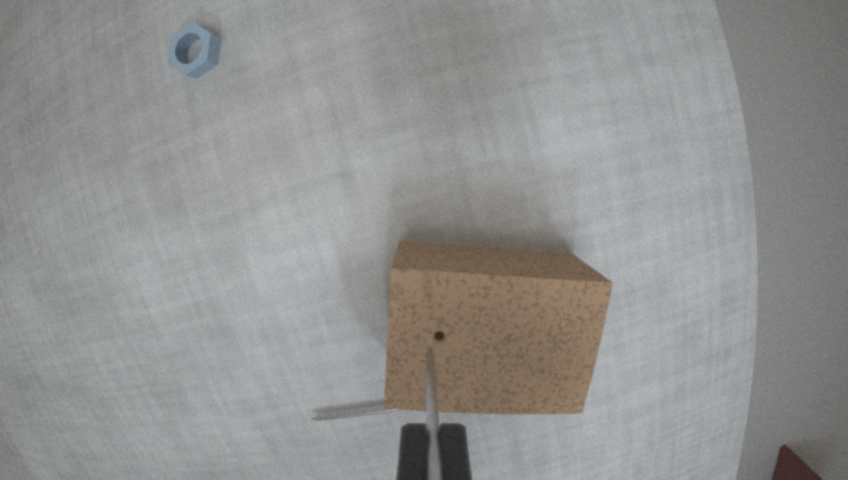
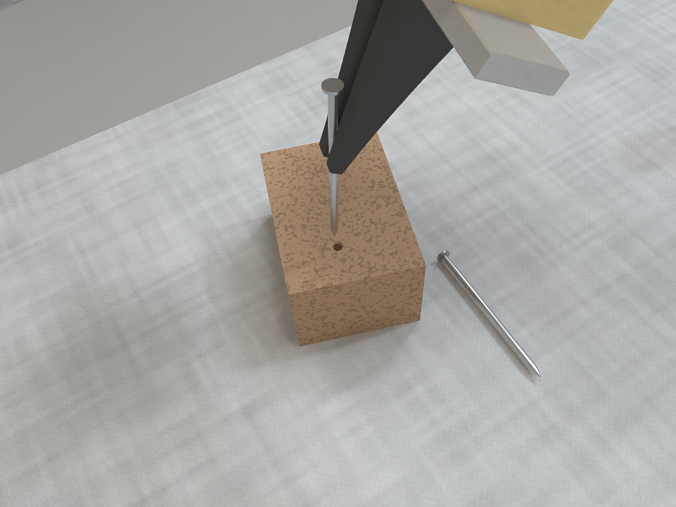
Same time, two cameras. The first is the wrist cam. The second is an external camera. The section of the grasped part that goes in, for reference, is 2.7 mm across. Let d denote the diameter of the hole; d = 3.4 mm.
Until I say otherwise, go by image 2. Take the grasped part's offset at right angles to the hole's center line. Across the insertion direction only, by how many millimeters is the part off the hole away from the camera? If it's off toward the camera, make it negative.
-3.2 mm
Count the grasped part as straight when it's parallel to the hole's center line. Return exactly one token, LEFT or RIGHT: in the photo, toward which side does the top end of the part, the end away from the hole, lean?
RIGHT
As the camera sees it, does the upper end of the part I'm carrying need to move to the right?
No
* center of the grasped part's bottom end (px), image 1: x=430, y=347
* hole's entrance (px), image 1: x=439, y=336
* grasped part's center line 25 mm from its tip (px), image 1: x=431, y=398
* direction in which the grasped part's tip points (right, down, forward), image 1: [0.00, -0.25, 0.97]
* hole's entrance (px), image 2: x=337, y=246
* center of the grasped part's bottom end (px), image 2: x=334, y=236
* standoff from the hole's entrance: 10.3 mm
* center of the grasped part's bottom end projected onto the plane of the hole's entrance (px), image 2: x=336, y=253
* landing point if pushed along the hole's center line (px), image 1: x=429, y=332
